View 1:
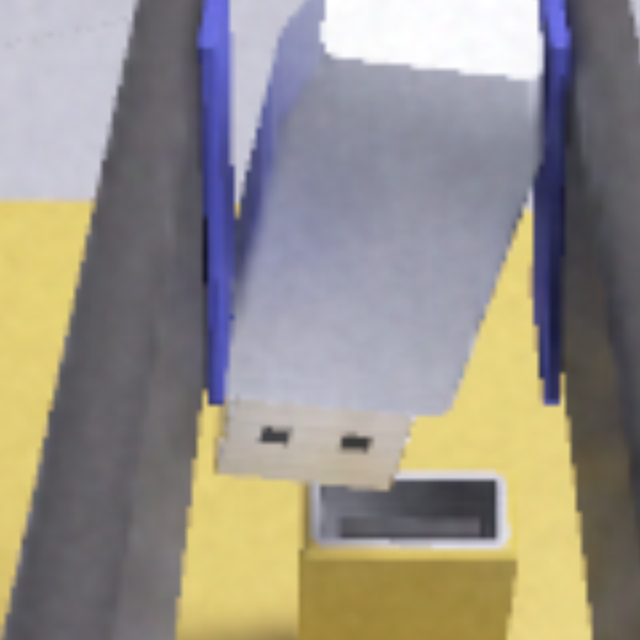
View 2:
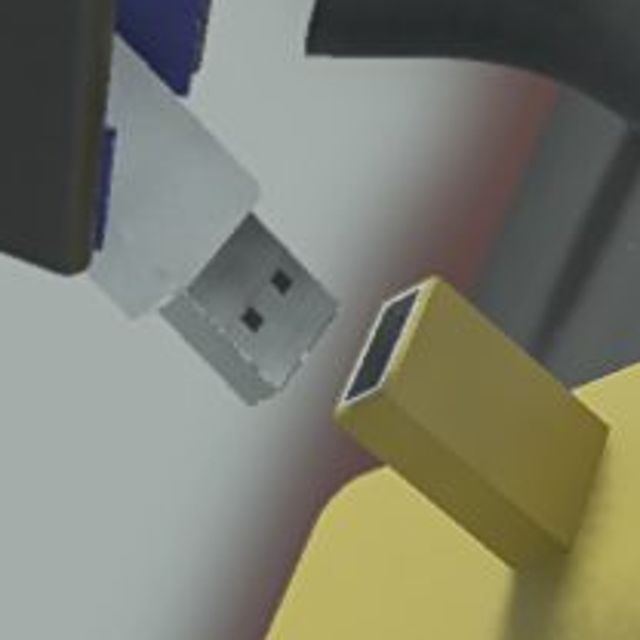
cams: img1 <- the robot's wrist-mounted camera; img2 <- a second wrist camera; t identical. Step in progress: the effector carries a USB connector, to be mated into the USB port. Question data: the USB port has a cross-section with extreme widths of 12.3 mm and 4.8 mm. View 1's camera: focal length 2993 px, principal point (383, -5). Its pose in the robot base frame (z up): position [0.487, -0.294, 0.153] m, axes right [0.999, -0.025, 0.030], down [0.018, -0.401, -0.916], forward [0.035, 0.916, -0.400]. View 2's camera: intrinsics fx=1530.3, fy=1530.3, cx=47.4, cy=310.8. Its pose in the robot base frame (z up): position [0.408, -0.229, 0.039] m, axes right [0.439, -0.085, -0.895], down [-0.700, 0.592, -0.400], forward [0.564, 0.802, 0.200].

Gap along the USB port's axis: 7.0 mm
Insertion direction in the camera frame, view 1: [-0.04, 0.64, 0.77]
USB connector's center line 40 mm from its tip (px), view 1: (412, 90)
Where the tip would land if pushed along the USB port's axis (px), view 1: (300, 508)
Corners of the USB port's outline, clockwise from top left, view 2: (387, 306), (421, 287), (378, 386), (343, 403)
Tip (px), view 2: (296, 356)
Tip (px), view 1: (302, 455)
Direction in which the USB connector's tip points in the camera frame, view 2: [0.70, 0.71, 0.10]
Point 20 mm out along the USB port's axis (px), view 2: (218, 203)
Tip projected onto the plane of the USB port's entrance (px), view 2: (355, 406)
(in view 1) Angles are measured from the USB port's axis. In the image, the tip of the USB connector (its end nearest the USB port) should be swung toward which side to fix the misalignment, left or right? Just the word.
right
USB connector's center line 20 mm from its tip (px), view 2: (136, 189)
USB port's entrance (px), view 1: (409, 509)
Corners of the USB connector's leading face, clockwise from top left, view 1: (215, 417), (390, 434), (390, 492), (212, 476)
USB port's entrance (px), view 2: (383, 344)
